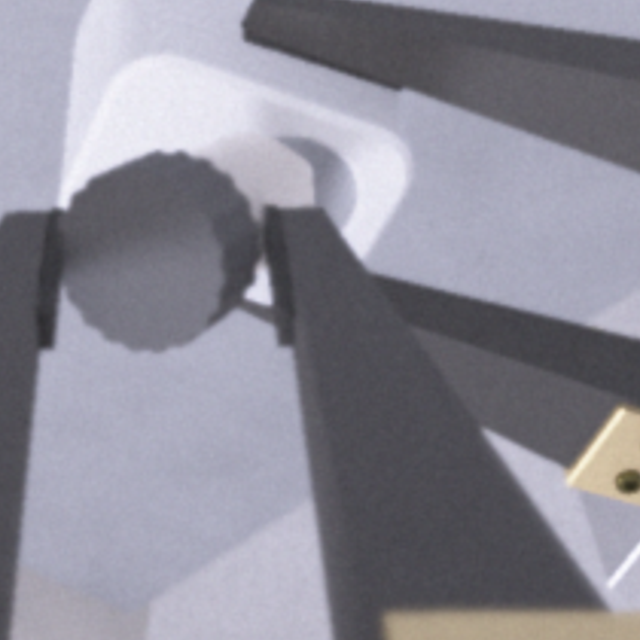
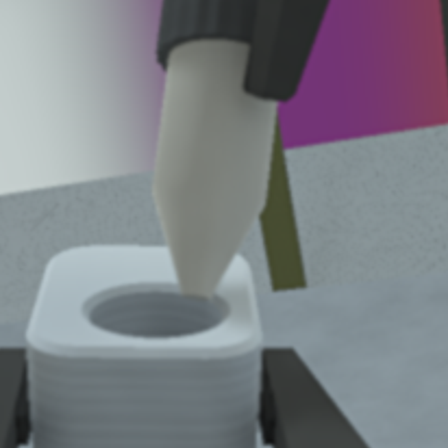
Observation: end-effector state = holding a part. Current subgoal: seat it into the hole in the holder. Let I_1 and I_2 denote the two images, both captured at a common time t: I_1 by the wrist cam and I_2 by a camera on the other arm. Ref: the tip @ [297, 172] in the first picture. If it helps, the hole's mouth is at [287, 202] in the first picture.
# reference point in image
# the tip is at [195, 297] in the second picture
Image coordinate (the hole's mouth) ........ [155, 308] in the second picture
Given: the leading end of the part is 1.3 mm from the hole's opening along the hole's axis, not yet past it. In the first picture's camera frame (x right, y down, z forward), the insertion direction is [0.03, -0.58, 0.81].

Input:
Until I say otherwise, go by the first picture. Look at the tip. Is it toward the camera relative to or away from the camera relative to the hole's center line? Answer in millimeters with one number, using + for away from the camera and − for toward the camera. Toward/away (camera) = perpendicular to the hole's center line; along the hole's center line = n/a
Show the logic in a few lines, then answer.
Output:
The first picture: tip at [297, 172], hole at [287, 202]
The second picture: tip at [195, 297], hole at [155, 308]
Let g be the gap along the axis, d the offset away from the first picture's camera, and s the offset to the right in the first picture
s ≈ 1.8 mm
In the first picture it looks -3.7 mm out along the axis: 0.58 g + 0.82 d - 0.01 s = -3.7
In the second picture it looks 1.6 mm out along the axis: 0.93 g - 0.19 d - 0.33 s = 1.6
Solving: g = 1.3 mm, d = -5.4 mm
So: -5.4

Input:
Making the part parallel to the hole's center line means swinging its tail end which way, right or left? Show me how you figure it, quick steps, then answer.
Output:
Tip at [297, 172]
30 mm back along its center line: [195, 229]
If it were straight, that would be at [315, 320]
The difference has a component of 108.3 px left
At about 8.92 px/mm, that's 108.3 / 8.92 = 12.1 mm
Its tail end leans asin(12.1 / 30) = 24° that way, so its tip points right
So: right

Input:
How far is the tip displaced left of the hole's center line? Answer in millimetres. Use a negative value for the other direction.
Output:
-1.8

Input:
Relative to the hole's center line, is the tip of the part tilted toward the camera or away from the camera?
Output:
away
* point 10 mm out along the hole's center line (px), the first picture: [291, 248]
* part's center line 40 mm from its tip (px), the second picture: [229, 27]
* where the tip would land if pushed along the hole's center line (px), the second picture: [195, 305]
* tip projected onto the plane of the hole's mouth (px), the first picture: [296, 166]
